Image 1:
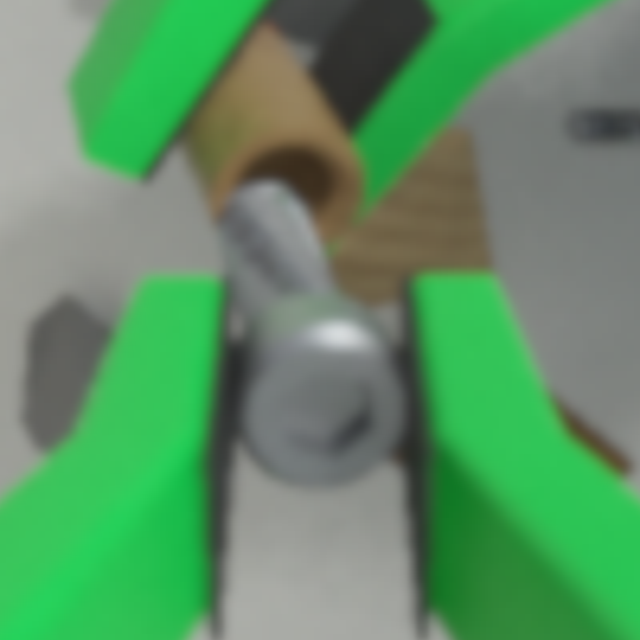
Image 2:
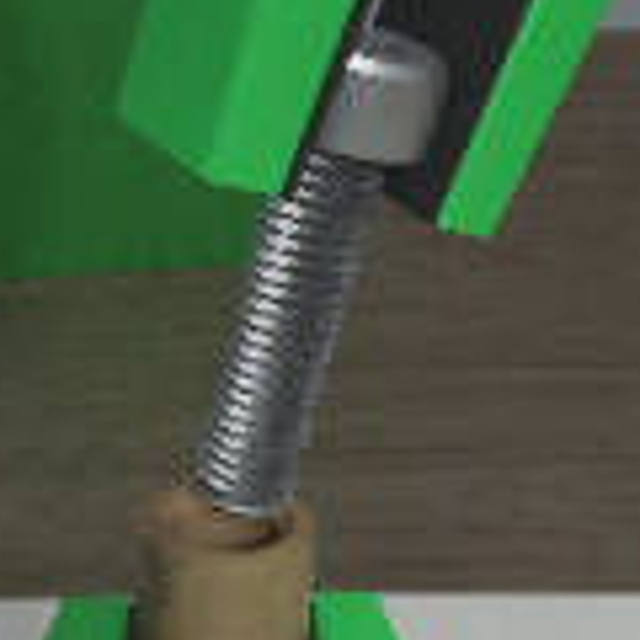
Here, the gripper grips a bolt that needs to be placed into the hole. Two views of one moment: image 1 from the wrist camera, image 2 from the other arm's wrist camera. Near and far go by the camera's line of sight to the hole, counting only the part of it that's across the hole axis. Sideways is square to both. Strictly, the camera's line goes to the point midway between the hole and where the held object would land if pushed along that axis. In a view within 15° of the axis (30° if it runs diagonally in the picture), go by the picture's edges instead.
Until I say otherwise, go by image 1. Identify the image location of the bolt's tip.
[260, 226]
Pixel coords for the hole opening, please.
[288, 197]
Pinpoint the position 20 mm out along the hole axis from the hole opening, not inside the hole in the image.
[356, 321]
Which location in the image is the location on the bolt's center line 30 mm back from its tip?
[310, 369]
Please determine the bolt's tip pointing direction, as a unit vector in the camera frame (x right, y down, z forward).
[-0.15, -0.48, 0.86]
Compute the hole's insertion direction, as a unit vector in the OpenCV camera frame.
[-0.28, -0.62, 0.74]
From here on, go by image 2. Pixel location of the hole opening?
[224, 519]
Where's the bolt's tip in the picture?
[240, 491]
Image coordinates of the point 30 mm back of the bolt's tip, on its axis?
[338, 137]
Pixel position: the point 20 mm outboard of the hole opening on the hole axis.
[228, 272]
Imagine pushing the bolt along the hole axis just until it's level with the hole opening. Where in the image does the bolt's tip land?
[240, 501]
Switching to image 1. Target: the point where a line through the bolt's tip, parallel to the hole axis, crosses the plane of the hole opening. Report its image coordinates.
[258, 220]
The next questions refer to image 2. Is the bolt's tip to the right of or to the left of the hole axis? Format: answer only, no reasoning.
Right
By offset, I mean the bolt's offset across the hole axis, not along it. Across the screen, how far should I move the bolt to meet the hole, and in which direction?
1.2 mm to the left
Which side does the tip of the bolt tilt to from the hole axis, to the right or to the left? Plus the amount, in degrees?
Left, 12°
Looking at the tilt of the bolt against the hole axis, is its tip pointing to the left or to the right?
Left
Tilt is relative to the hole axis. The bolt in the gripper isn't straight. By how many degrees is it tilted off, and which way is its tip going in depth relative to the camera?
5°, tip away from the camera
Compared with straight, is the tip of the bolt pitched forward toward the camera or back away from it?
The tip is pitched back away from the camera.
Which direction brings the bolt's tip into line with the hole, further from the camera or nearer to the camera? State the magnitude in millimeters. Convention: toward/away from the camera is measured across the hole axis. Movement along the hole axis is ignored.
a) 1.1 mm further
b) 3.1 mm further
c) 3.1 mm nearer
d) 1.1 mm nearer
c
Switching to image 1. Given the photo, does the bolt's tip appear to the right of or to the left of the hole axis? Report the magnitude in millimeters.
Left, 3.3 mm
